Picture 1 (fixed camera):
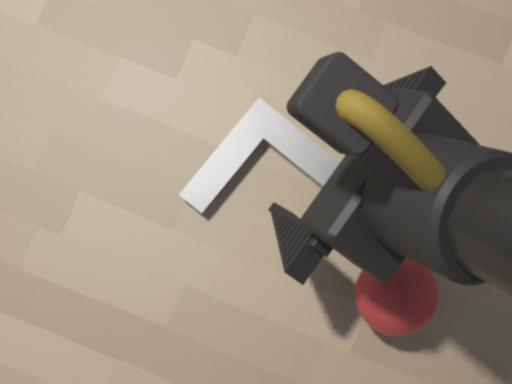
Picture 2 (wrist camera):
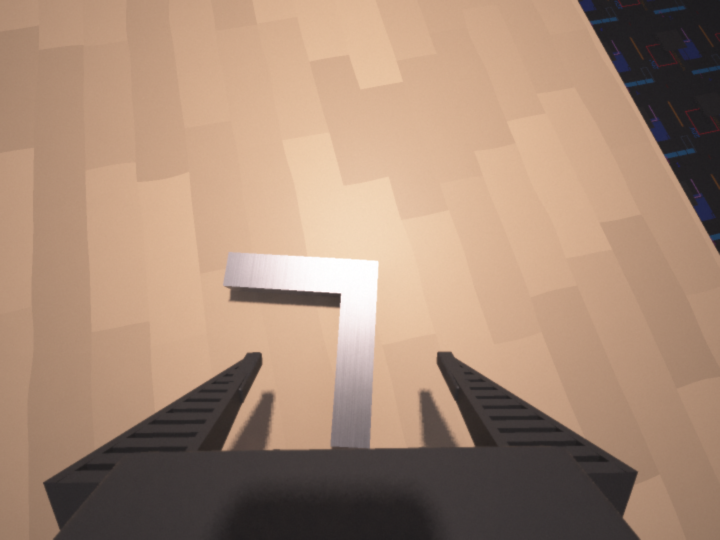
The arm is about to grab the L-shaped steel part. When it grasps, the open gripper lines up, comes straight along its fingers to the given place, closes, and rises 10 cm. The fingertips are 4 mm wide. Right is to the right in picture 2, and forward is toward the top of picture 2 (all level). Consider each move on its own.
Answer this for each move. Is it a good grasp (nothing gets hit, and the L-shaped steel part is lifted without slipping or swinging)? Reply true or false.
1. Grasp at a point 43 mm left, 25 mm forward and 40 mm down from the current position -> false
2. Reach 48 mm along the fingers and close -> true
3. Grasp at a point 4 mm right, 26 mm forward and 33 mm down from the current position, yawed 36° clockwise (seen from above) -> false
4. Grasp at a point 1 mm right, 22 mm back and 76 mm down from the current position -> false
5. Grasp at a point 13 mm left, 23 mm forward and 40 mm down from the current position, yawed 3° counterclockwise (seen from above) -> true
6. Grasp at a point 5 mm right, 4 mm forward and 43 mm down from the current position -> true
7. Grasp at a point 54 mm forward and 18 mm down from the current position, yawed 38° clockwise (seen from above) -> false
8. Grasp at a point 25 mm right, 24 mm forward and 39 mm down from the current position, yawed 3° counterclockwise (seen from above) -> true
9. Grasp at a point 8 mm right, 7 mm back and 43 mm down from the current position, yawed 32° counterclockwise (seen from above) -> false
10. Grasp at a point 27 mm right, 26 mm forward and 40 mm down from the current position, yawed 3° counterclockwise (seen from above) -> true
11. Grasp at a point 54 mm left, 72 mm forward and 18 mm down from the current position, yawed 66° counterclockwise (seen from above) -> false
